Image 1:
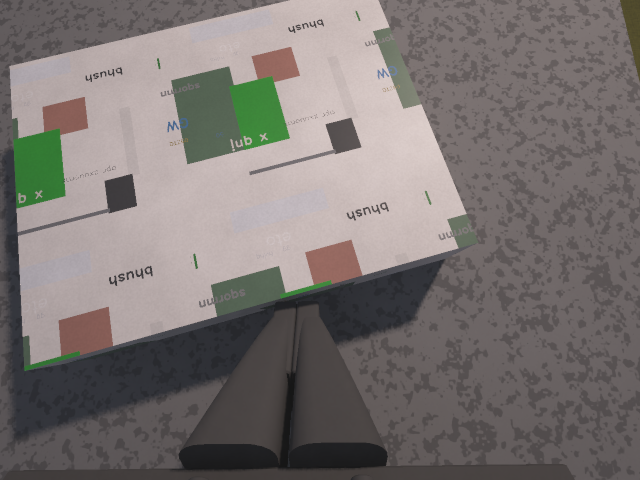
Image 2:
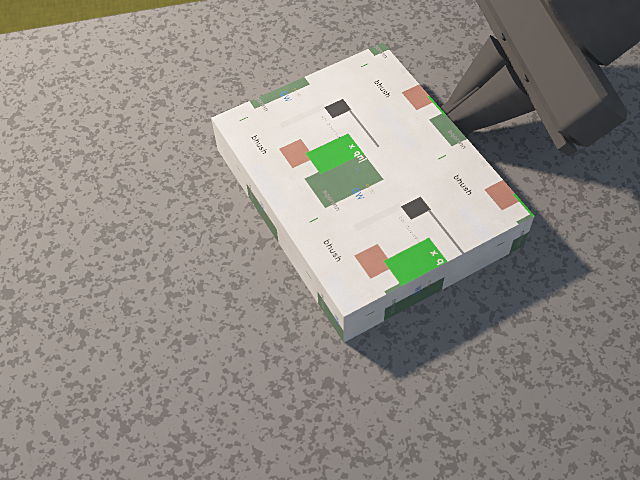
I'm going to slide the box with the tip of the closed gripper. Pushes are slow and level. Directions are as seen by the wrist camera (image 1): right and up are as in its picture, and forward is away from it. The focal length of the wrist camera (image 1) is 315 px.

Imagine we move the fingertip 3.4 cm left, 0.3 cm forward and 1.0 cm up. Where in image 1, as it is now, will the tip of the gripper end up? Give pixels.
(211, 292)

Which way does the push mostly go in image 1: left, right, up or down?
left

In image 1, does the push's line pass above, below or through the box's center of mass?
Below it

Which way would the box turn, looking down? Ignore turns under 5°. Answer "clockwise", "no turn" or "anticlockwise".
clockwise

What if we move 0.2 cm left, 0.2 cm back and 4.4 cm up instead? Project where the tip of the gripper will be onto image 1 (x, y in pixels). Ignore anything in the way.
(294, 203)
